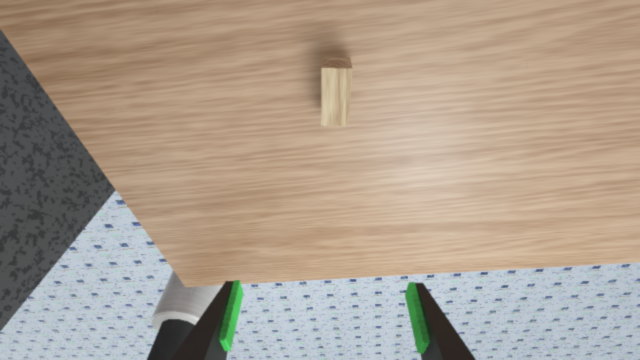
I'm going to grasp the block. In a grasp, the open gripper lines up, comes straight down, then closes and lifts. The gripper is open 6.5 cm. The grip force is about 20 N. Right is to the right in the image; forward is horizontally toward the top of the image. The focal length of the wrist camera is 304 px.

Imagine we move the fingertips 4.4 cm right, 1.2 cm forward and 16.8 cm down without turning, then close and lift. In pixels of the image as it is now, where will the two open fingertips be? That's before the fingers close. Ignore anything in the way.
[339, 88] and [420, 89]

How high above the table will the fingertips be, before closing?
0.8 cm

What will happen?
A finger hits the block on the way in.
